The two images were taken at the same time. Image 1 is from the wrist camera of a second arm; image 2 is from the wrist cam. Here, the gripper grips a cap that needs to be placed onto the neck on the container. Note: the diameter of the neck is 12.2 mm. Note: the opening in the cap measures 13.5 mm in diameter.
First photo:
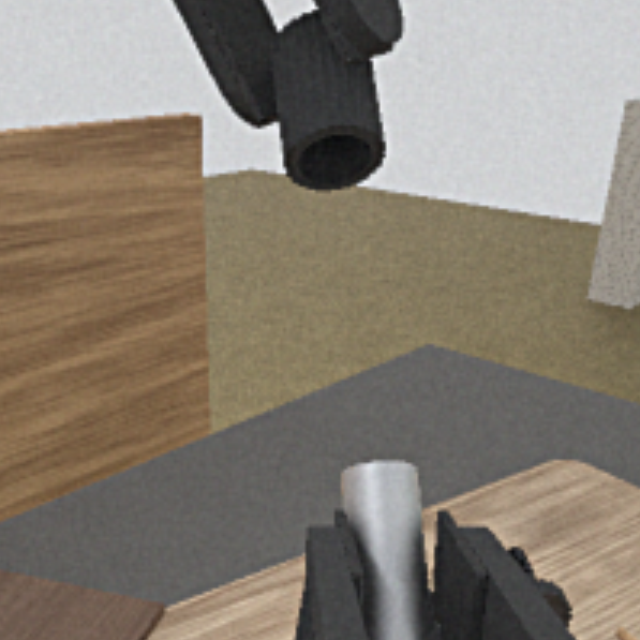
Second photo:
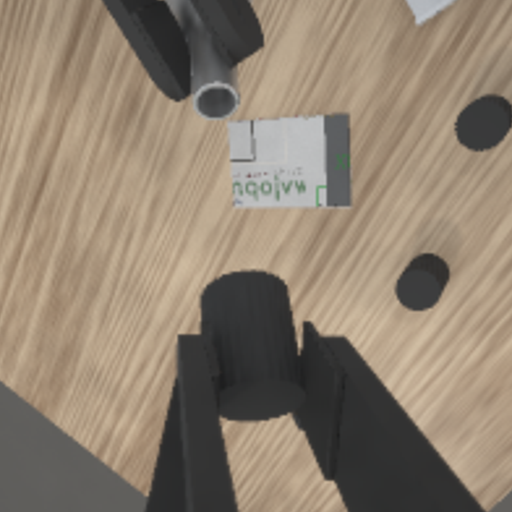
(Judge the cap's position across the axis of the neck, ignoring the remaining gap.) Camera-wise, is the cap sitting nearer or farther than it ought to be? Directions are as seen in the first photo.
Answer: farther

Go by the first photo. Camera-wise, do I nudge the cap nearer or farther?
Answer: nearer

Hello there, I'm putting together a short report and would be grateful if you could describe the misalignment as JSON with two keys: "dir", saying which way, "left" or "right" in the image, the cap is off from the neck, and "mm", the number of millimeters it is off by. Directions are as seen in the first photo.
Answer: {"dir": "left", "mm": 2.5}

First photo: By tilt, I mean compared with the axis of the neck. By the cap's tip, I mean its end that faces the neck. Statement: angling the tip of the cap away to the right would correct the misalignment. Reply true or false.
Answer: false
